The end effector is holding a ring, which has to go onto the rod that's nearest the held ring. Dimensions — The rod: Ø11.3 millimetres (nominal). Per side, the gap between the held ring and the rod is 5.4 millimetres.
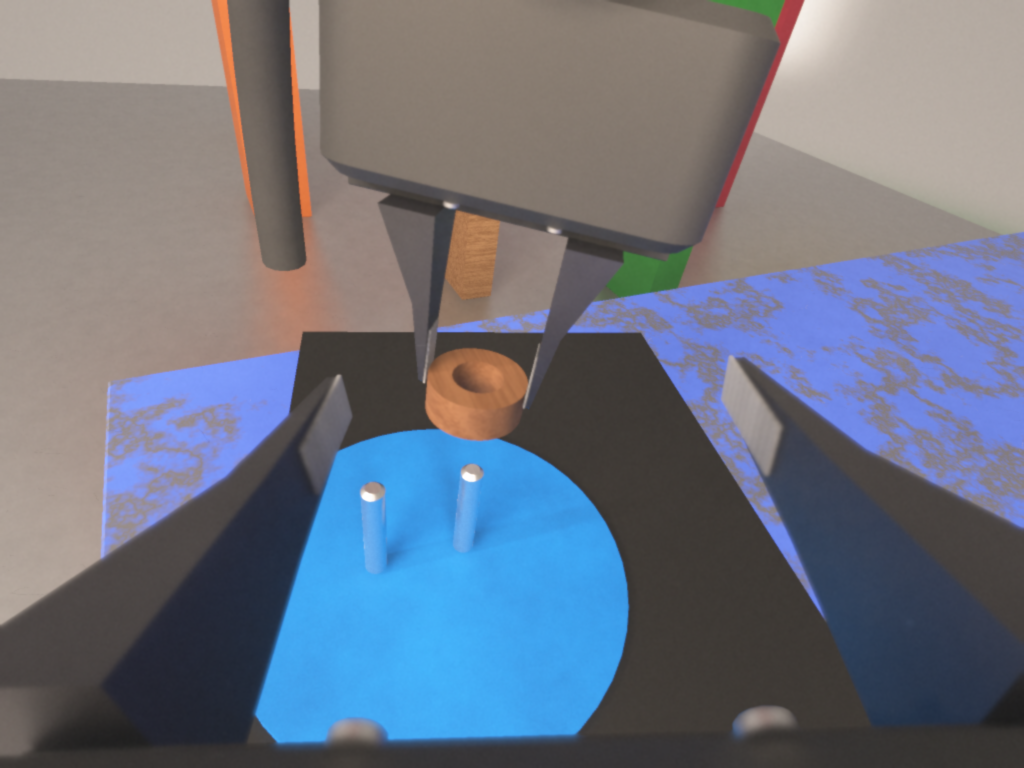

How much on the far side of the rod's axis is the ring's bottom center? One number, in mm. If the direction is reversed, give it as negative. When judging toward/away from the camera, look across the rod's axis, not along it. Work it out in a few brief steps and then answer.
Bottom at [473, 407], rod at [472, 469]
Gap along the axis ≈ 41.0 mm
Pushed straight on, it lands at [466, 470]
Its miss has a component of 1.5 px to the near side
Scale that way ≈ 1.55 px/mm
Offset = 1.5 / 1.55 = 1.0 mm
So: -1.0
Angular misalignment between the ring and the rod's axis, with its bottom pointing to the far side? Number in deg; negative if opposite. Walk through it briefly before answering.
Bottom at [473, 407]
10 mm back along its center line: [476, 390]
If it were straight, that would be at [475, 390]
The difference has a component of 0.5 px to the far side
At about 1.51 px/mm, that's 0.5 / 1.51 = 0.3 mm
Its top leans asin(0.3 / 10) = 2° that way, so its bottom points to the near side
So: -2
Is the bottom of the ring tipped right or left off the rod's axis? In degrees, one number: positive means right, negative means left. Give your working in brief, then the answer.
Bottom at [473, 407]
10 mm back along its center line: [476, 390]
If it were straight, that would be at [475, 390]
The difference has a component of 0.5 px right
At about 2.35 px/mm, that's 0.5 / 2.35 = 0.2 mm
Its top leans asin(0.2 / 10) = 1° that way, so its bottom points left
So: -1
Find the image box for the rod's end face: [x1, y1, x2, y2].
[465, 463, 480, 475]
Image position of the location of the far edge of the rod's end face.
[473, 464]
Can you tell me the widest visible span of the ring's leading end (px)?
96 px
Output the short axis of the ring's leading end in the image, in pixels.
62 px
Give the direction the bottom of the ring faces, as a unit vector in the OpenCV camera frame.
[-0.16, 0.78, 0.61]
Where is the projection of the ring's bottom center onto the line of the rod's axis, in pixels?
[480, 407]
